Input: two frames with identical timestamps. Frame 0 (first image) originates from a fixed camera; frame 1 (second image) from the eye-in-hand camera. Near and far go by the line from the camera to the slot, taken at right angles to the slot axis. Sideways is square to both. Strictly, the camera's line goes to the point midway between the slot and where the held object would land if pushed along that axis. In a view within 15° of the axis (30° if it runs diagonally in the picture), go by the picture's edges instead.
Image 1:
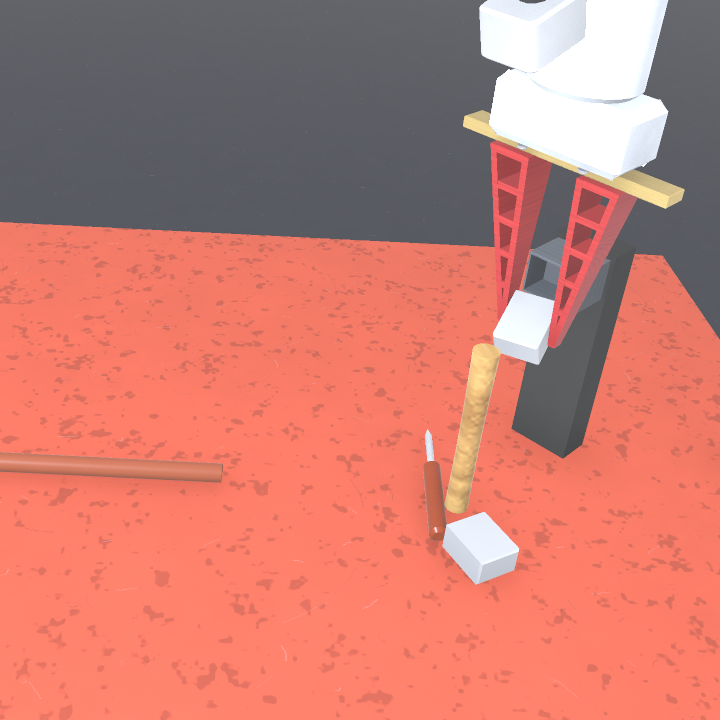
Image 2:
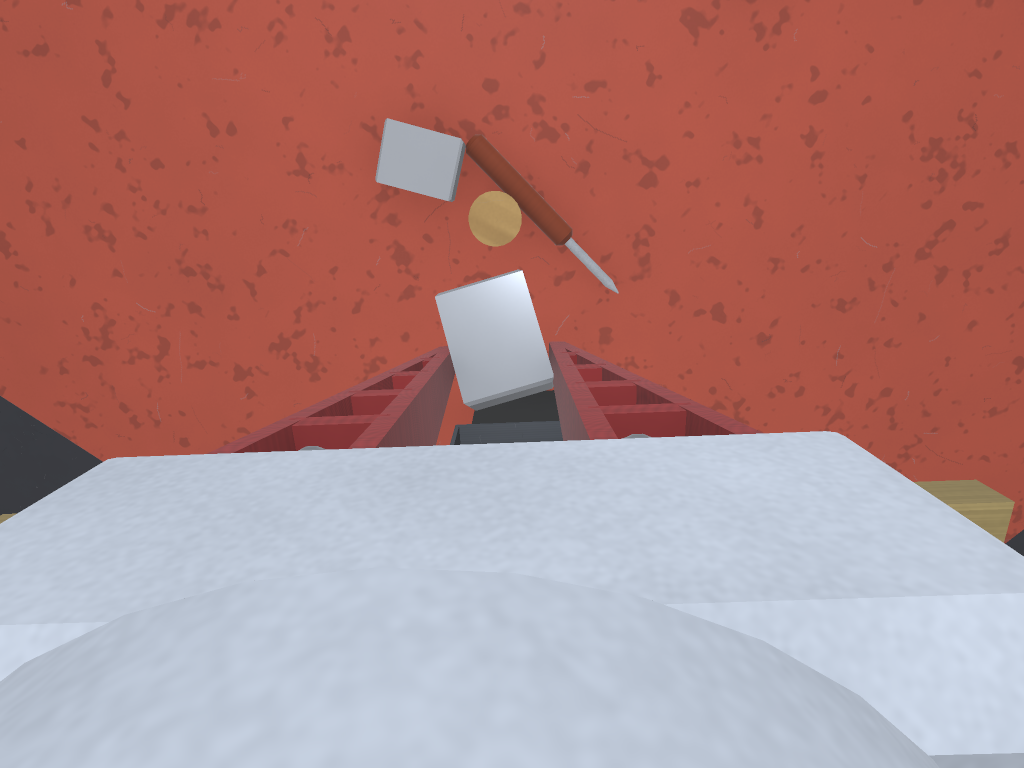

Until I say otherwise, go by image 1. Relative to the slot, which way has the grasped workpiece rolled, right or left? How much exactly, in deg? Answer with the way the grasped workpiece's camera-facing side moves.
0 degrees

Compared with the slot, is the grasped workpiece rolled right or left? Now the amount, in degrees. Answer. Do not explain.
0 degrees

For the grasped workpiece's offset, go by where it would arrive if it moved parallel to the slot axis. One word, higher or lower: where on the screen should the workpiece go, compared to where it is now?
higher

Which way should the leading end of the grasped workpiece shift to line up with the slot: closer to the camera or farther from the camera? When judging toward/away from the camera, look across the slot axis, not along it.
closer

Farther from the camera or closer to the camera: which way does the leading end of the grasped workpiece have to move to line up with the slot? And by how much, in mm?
7.1 mm closer
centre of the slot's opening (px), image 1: [551, 283]
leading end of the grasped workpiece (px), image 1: [539, 303]
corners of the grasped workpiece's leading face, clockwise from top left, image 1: [518, 290], [559, 302], [559, 317], [519, 305]
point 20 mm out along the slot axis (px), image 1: [529, 295]
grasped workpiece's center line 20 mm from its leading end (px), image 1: [524, 332]
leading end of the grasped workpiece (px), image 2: [512, 397]
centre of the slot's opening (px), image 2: [513, 438]
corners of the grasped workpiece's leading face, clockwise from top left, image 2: [468, 406], [551, 382], [552, 388], [476, 410]
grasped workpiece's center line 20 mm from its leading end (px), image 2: [492, 328]
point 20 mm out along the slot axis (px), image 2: [510, 364]
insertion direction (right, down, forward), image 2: [0.04, 0.95, 0.30]
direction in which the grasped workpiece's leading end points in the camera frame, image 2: [0.27, 0.95, -0.15]
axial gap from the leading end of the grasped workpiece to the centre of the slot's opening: 8.2 mm
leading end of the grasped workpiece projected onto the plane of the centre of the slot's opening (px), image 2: [513, 425]
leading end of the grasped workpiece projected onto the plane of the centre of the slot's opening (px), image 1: [547, 299]
